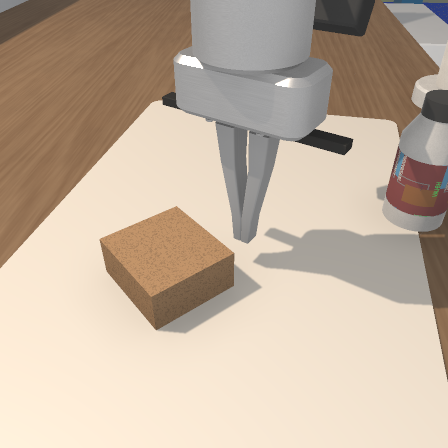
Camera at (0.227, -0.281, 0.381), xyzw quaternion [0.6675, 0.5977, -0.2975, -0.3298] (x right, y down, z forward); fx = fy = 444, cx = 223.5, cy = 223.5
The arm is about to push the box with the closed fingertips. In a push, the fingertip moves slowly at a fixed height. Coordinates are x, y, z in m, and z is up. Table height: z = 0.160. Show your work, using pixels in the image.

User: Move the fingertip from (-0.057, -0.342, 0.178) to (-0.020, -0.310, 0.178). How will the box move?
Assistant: Center of mass: (167, 262)
Path: (106, 217) to (146, 244)
The line of the push goes through the center of mass.
That leaves almost no lever to turn it.
Answer: It slides along with almost no turn.
